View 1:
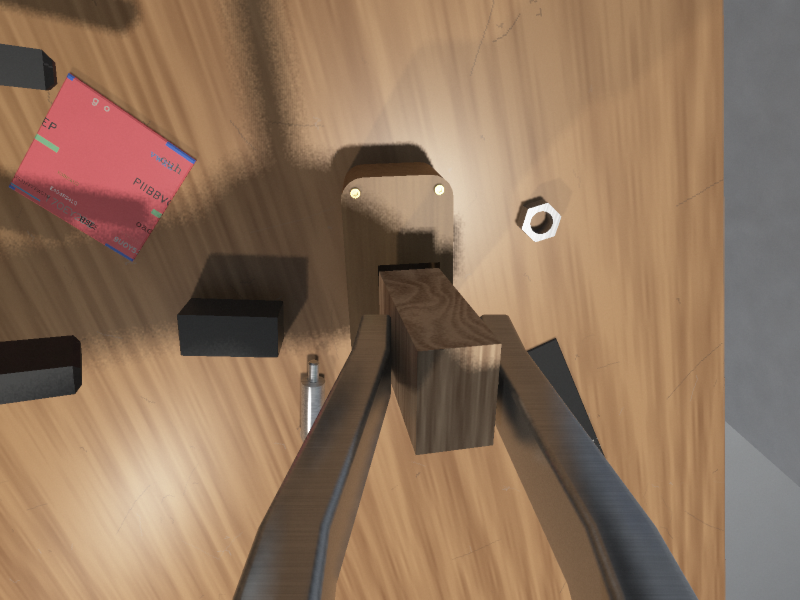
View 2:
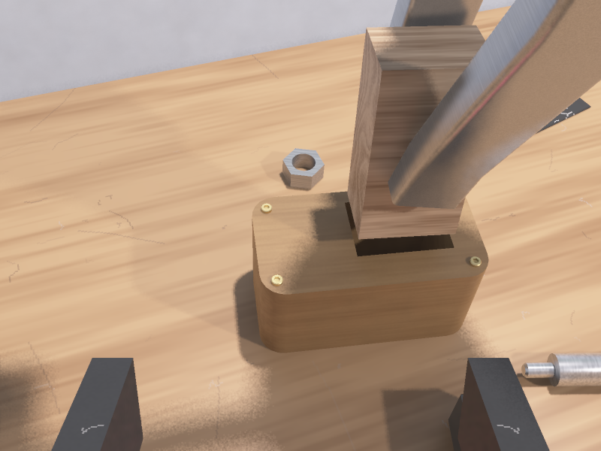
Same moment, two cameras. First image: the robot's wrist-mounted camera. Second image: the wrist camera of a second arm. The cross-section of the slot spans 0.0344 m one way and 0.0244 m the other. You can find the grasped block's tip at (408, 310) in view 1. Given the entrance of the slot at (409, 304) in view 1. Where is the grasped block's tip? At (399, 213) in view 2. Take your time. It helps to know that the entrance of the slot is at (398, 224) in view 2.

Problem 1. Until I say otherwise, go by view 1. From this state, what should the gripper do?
Tilt the grasped block's tail end 6° to the left and 2° nearer to the camera, pivoting on its tip. Move the grasped block 1.0 mm to the right and 1.2 mm further from the camera. Then guide it straight in.
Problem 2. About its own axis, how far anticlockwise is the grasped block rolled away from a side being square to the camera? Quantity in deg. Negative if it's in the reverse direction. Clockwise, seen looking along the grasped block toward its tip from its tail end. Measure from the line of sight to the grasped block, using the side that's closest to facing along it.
-26
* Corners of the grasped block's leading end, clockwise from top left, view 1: (378, 271), (438, 267), (436, 345), (379, 350)
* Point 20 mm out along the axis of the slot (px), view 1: (414, 324)
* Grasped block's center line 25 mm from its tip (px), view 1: (423, 338)
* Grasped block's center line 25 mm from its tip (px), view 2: (410, 156)
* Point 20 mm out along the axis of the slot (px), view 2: (407, 186)
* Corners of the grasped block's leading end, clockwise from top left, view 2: (347, 193), (437, 188), (455, 234), (358, 239)
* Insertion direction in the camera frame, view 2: [-0.04, 0.63, 0.78]
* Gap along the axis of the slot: 8.0 mm
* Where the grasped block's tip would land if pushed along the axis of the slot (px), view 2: (396, 227)
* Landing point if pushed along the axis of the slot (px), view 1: (406, 302)
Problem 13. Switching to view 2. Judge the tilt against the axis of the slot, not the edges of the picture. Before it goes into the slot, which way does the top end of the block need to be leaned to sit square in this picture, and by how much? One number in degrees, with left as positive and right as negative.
-2°
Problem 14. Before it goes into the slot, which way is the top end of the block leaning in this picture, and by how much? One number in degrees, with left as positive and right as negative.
2°
